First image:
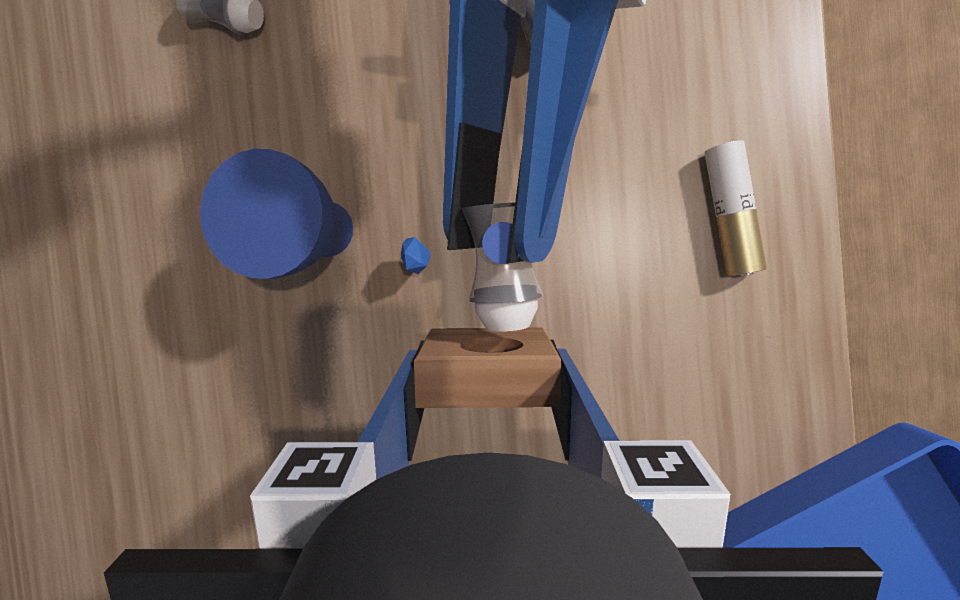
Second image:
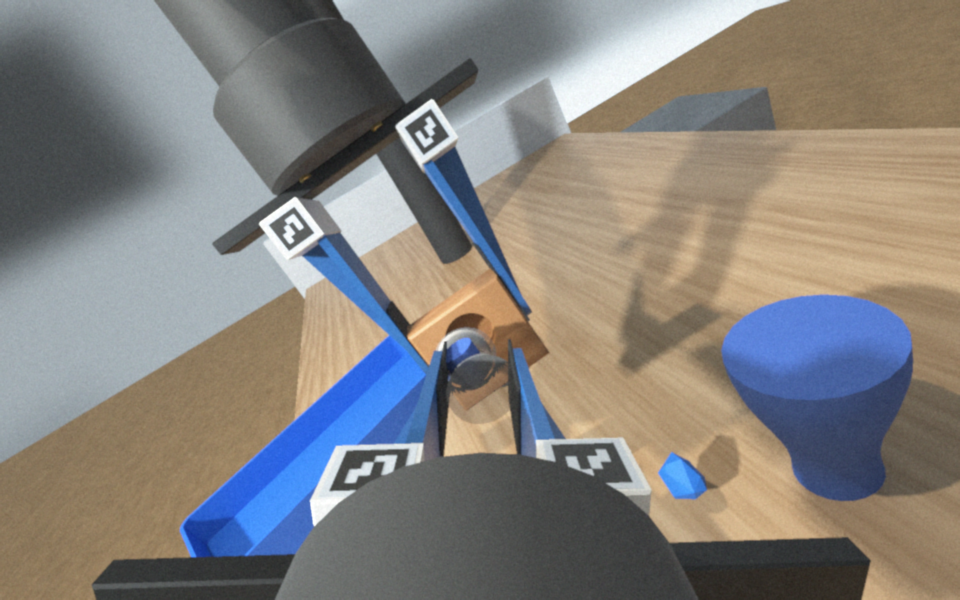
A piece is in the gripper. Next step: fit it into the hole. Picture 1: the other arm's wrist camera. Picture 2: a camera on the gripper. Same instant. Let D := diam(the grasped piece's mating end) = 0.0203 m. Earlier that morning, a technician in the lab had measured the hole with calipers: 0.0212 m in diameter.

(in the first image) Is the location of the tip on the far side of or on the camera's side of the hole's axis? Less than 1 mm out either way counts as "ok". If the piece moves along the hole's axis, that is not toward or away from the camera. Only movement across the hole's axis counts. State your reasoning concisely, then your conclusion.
The first image: tip at [507, 326], hole at [491, 344]
The second image: tip at [460, 349], hole at [470, 337]
Let g be the gap along the axis, d the offset away from the first image's camera, and s the offset to the right in the first image
s ≈ 5.5 mm
In the first image it looks 5.7 mm out along the axis: 0.97 g + 0.24 d = 5.7
In the second image it looks 2.8 mm out along the axis: 0.37 g + 0.91 d + 0.18 s = 2.8
Solving: g = 6.0 mm, d = -0.4 mm
Answer: ok

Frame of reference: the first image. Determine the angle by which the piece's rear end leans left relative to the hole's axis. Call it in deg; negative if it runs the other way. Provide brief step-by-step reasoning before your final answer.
Tip at [507, 326]
30 mm back along its center line: [501, 234]
If it were straight, that would be at [507, 234]
The difference has a component of 6.0 px left
At about 3.14 px/mm, that's 6.0 / 3.14 = 1.9 mm
Its rear end leans asin(1.9 / 30) = 4° that way, so its tip points right
Answer: 4

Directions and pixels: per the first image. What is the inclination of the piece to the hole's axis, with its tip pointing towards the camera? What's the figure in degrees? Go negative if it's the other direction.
1

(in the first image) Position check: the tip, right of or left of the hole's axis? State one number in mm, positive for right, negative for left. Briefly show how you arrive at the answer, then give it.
Tip at [507, 326], hole at [491, 344]
Gap along the axis ≈ 6.0 mm
Pushed straight in, it lands at [507, 344]
Its miss has a component of 16.5 px right
Scale that way ≈ 3.03 px/mm
Offset = 16.5 / 3.03 = 5.4 mm
Answer: 5.4
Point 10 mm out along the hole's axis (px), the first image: [490, 314]
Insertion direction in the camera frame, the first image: [0.01, 0.99, 0.15]
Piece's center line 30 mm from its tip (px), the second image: [477, 379]
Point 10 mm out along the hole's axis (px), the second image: [474, 346]
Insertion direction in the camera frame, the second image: [-0.16, -0.26, 0.95]
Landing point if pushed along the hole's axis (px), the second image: [459, 344]

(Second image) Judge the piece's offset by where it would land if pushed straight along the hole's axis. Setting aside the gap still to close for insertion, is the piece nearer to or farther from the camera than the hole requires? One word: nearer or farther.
farther

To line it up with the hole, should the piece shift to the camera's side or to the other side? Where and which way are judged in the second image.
the camera's side
